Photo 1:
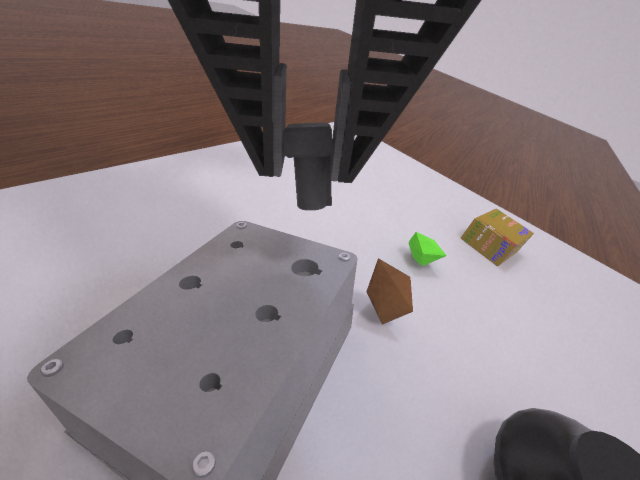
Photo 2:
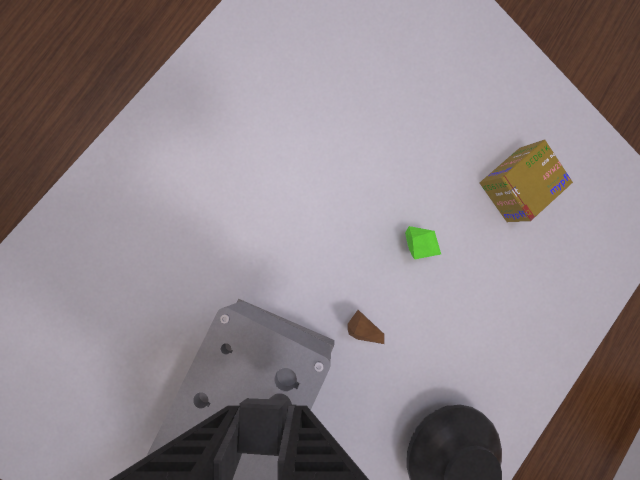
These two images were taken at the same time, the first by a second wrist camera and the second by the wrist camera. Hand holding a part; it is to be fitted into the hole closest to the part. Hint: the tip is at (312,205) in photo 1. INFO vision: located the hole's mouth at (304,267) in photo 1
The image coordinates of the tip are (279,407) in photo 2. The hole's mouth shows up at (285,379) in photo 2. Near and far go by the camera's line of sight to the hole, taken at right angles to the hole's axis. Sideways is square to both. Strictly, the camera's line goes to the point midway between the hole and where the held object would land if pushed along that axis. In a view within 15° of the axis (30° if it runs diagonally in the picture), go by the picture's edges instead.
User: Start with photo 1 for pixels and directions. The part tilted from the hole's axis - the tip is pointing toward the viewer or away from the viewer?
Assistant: Toward
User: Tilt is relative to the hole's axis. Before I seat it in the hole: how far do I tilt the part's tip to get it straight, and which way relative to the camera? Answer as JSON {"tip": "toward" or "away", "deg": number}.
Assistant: {"tip": "away", "deg": 9}
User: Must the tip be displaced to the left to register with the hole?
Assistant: Yes
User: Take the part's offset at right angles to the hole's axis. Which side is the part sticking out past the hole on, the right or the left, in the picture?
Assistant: right
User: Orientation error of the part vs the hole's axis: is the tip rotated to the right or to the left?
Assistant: Right
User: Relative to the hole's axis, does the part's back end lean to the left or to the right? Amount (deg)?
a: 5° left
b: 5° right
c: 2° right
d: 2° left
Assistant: a
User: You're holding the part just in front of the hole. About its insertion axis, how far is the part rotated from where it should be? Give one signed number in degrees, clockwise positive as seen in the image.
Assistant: -25°
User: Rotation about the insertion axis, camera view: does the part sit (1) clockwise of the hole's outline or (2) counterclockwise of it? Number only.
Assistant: 2
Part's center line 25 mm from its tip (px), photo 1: (308,134)
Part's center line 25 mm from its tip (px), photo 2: (261,427)
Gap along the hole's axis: 29.5 mm
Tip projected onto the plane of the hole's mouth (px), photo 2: (290,381)
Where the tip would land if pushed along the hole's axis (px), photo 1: (310,269)
